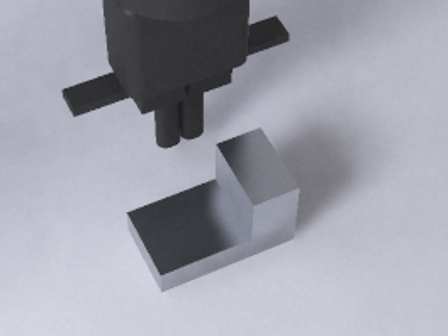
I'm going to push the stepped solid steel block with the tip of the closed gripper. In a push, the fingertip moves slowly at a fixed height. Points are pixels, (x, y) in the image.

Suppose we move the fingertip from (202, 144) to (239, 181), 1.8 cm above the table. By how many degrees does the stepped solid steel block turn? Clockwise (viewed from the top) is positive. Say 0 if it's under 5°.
11
